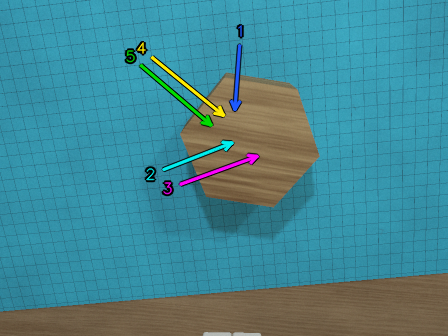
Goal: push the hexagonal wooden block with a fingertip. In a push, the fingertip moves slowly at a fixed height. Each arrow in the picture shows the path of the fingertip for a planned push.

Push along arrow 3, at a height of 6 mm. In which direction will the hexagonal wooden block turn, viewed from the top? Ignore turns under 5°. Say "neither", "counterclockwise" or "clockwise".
counterclockwise
